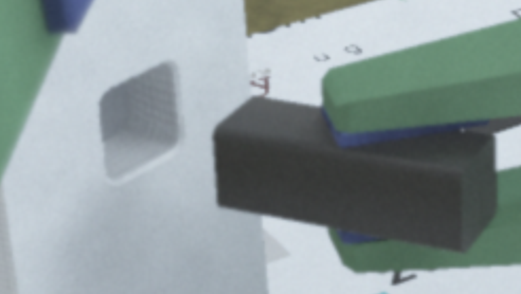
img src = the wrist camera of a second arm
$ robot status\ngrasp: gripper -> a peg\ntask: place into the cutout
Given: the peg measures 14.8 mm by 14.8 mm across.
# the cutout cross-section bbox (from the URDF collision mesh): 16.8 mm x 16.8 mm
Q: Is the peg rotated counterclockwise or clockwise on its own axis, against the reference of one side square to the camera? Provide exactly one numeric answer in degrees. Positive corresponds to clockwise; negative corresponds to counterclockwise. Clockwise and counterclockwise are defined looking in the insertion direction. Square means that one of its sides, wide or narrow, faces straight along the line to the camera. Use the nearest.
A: -30
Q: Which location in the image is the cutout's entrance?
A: (142, 122)
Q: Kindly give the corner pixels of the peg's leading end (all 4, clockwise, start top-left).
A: (211, 128), (256, 91), (261, 171), (217, 210)
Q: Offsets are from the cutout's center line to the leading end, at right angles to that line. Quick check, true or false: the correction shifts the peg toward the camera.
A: True
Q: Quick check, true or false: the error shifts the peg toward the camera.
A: False
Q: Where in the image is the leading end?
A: (237, 150)
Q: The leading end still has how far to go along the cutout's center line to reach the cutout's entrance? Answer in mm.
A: 20.5 mm
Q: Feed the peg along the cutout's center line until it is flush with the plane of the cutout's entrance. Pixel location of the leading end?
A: (150, 119)
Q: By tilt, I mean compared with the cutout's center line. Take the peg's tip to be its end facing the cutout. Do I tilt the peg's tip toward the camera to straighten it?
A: No.
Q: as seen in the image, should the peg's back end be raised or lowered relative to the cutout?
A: it should be lowered.
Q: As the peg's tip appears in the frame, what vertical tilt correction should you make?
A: Tip tilted up
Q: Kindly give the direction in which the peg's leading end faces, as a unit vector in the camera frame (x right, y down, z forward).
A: [-0.94, -0.12, 0.31]
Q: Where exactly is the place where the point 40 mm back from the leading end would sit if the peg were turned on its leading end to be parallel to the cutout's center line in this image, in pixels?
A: (427, 218)
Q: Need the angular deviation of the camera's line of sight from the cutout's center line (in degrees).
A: 47 deg
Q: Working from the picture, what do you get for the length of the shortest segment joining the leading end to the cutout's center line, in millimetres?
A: 1.6 mm
